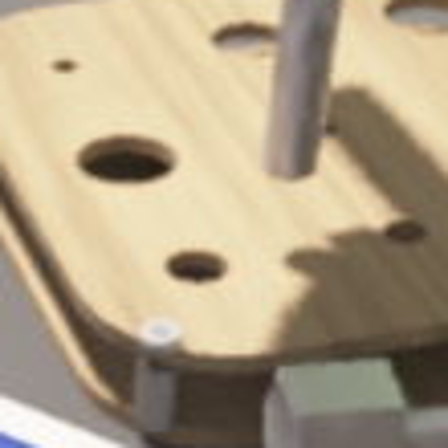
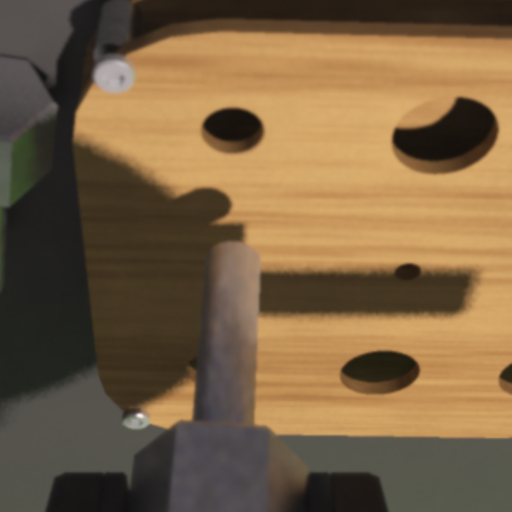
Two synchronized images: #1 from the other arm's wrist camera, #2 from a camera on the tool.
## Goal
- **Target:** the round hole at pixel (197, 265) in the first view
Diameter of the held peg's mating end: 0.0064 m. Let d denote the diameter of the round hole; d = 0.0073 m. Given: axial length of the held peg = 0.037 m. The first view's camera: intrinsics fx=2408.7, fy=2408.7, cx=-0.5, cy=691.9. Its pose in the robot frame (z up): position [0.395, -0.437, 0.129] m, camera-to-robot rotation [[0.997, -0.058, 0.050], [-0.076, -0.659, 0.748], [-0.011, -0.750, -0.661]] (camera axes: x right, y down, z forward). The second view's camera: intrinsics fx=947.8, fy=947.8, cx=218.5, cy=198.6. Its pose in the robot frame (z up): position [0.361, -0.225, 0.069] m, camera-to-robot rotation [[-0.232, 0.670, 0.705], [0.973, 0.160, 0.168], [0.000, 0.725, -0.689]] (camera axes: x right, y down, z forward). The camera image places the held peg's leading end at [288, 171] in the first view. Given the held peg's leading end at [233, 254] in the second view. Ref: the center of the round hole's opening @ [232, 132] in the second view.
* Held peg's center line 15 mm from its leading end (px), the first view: [306, 47]
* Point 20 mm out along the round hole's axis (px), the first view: [205, 101]
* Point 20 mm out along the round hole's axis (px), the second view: [234, 264]
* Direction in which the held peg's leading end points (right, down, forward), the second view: [0.06, -0.75, 0.66]
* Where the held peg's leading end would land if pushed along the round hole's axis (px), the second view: [232, 193]
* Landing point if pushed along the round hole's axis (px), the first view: [282, 249]

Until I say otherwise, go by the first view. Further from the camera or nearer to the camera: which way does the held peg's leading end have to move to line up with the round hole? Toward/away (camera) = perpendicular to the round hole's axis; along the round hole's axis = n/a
Nearer

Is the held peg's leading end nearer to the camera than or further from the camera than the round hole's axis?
Further

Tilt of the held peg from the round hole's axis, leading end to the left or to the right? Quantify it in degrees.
3 deg left

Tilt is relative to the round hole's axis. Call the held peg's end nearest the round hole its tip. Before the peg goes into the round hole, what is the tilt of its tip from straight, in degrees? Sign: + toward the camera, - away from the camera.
-2°

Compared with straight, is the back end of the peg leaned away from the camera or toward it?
Toward the camera

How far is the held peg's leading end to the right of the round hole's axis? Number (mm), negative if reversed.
9.3

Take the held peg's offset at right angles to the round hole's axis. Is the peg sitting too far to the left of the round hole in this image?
No
